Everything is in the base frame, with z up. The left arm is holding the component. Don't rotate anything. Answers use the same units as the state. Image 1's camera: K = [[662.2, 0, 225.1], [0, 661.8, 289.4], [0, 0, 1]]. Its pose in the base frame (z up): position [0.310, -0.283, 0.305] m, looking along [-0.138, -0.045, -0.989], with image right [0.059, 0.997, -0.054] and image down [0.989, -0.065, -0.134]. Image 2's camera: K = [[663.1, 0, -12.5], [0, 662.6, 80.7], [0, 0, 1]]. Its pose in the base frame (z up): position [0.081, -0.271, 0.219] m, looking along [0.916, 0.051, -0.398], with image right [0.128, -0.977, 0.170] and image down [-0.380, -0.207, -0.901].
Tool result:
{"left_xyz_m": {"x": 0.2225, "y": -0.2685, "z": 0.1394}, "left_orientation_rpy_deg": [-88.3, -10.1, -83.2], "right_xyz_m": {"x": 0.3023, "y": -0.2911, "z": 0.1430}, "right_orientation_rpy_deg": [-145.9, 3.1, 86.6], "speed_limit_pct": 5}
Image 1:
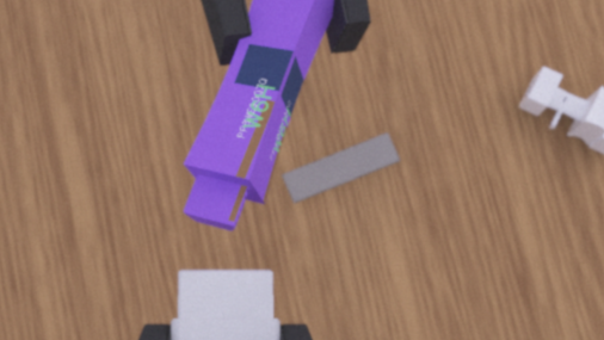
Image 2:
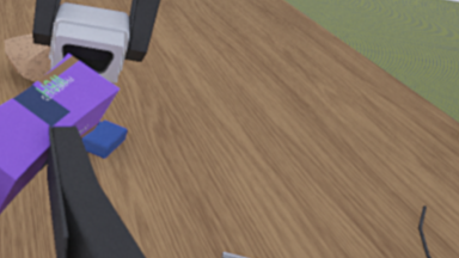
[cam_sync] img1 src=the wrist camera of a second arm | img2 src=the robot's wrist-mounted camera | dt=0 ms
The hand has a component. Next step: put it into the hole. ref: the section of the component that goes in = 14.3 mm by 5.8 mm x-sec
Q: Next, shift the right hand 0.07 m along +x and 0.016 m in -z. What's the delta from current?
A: {"x": 0.0700, "y": 0.0000, "z": -0.0160}
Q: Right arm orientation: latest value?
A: [-145.9, 3.1, 86.6]
